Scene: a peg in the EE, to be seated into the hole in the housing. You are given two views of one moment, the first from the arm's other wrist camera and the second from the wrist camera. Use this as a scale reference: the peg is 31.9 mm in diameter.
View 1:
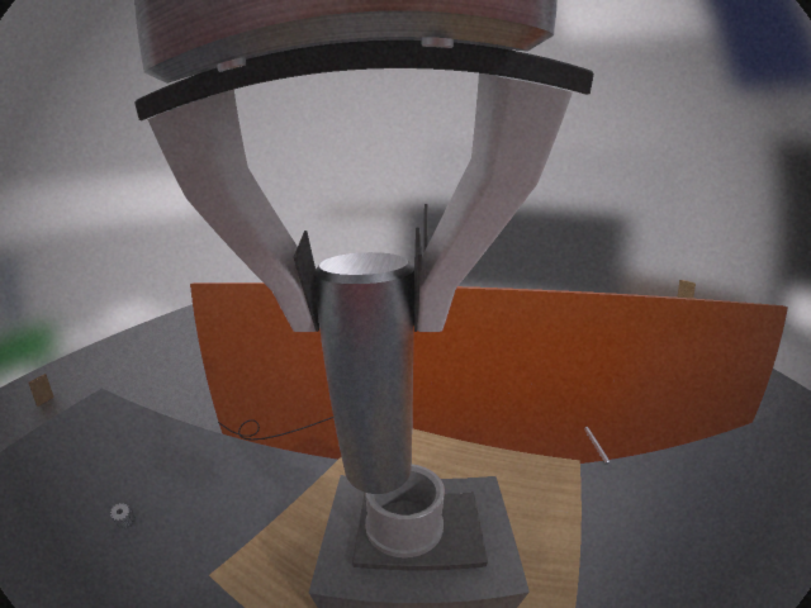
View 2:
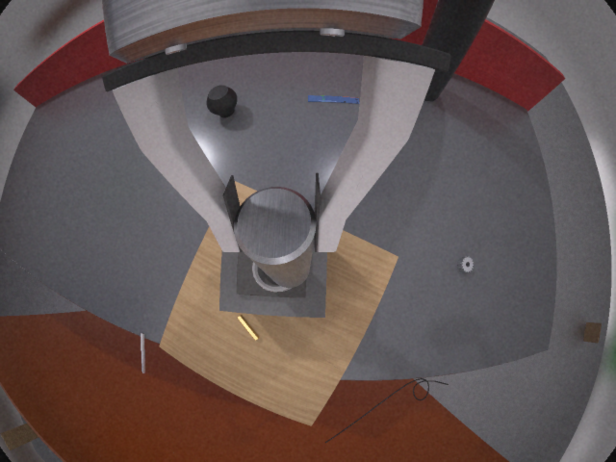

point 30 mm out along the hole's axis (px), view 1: (405, 445)
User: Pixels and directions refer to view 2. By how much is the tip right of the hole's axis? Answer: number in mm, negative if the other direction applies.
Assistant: 12.9
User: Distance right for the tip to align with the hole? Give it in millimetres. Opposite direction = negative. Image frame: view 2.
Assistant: -12.9
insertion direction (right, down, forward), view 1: [-0.01, 0.97, 0.23]
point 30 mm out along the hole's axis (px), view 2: (269, 267)
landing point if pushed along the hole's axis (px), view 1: (379, 488)
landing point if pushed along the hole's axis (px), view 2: (290, 268)
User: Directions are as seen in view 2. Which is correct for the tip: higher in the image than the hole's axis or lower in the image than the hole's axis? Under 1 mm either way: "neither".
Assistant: neither
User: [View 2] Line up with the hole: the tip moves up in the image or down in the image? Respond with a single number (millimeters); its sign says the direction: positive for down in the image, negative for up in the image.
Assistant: 0.2
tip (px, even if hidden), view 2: (289, 267)
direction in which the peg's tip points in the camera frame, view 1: [0.00, 0.93, 0.38]
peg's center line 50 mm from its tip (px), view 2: (284, 252)
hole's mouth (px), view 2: (275, 268)
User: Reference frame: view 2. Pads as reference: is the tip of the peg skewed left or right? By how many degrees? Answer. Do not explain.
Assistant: 0 deg
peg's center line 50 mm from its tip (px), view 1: (371, 390)
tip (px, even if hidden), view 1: (378, 469)
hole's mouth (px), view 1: (404, 488)
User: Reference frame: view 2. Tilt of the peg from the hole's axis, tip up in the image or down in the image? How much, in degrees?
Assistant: down, 9 deg
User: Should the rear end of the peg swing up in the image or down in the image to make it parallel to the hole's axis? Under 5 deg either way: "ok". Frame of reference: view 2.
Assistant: down
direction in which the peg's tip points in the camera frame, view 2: [-0.02, 0.32, 0.95]
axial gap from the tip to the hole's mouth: 14.4 mm
